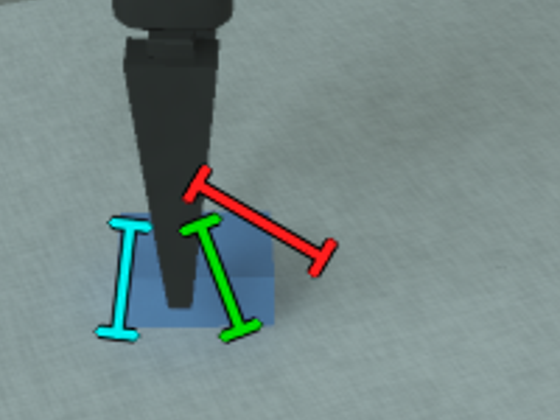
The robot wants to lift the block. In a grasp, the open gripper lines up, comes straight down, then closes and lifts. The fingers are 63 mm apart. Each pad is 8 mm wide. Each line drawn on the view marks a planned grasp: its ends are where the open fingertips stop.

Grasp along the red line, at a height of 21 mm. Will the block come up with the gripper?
No
